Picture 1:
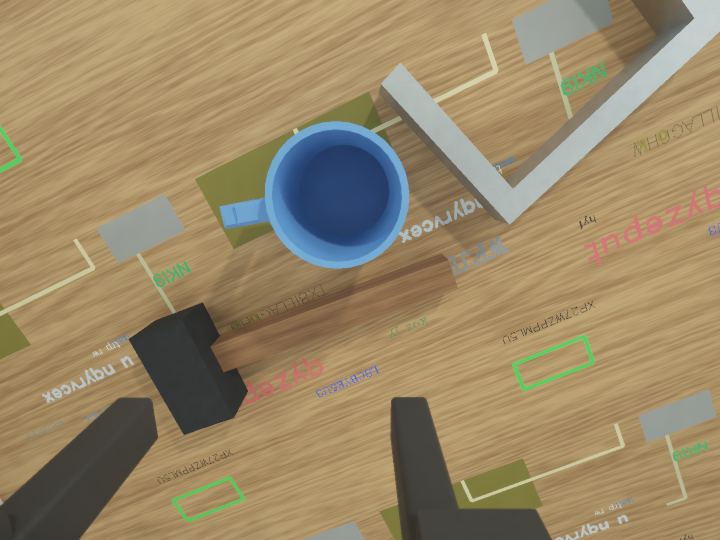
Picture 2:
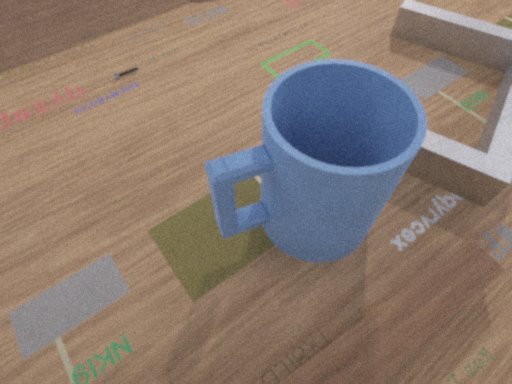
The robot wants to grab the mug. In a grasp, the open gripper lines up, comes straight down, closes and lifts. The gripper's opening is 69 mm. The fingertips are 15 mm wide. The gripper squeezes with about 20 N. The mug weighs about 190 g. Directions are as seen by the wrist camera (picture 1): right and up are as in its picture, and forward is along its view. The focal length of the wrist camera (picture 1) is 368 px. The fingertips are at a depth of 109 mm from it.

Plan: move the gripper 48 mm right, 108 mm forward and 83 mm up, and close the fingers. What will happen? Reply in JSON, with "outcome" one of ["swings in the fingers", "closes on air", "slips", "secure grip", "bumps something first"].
{"outcome": "secure grip"}

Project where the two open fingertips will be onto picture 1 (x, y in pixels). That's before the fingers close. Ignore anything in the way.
[339, 203] and [456, 202]

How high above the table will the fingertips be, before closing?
49 mm

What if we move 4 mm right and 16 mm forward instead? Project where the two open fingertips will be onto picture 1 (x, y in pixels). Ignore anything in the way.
[193, 399] and [396, 398]

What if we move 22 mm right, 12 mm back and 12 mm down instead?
[215, 484] and [478, 483]

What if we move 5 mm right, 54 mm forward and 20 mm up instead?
[235, 323] and [391, 322]

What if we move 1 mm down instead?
[158, 420] and [391, 420]
